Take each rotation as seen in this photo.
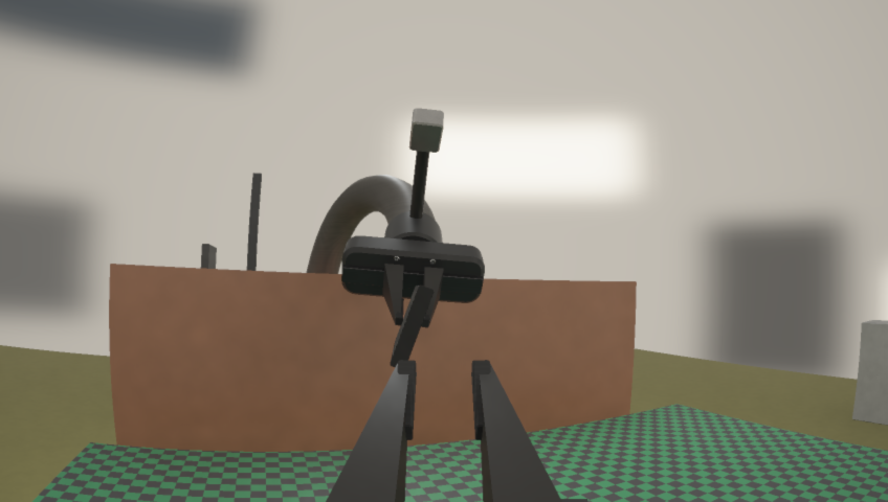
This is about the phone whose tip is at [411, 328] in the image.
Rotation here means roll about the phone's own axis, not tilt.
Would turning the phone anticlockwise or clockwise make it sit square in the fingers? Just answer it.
Anticlockwise
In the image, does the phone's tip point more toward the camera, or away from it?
Toward
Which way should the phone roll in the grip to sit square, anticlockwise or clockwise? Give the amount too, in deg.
16° anticlockwise
